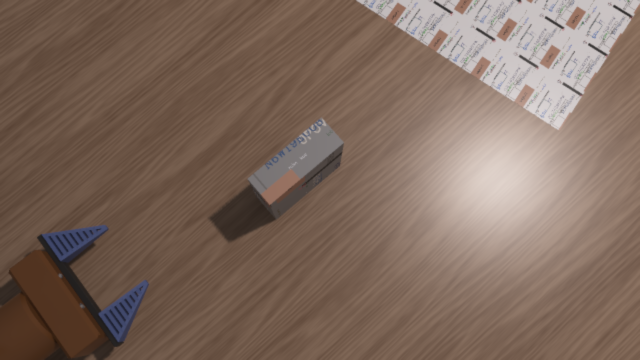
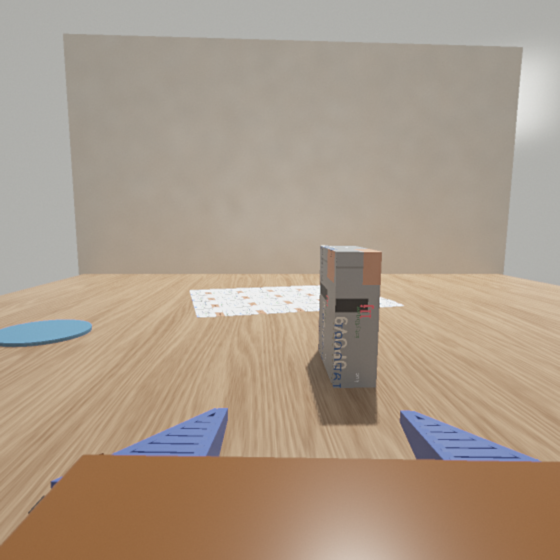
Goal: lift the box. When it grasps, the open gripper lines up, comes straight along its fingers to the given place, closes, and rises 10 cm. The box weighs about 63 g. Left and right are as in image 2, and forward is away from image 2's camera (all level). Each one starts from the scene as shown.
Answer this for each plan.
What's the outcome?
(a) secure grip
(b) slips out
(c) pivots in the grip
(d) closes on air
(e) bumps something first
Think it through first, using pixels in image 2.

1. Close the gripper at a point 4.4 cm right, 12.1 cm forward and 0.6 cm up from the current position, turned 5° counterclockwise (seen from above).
Open fingertips: [319, 318] and [408, 317]
Their height above the table: 5.2 cm
Way in: clear.
Between the pads: nothing. They close 0.7 cm short of it.
Answer: d

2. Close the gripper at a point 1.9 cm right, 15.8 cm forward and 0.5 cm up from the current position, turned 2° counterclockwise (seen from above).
Open fingertips: [280, 307] and [359, 307]
Their height above the table: 5.1 cm
Way in: a finger hits the box at [375, 319].
Answer: e

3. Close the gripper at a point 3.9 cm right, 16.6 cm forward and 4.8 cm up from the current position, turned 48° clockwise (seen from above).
Open fingertips: [317, 249] and [380, 253]
Their height above the table: 9.4 cm
Way in: a finger hits the box at [362, 251].
Answer: e
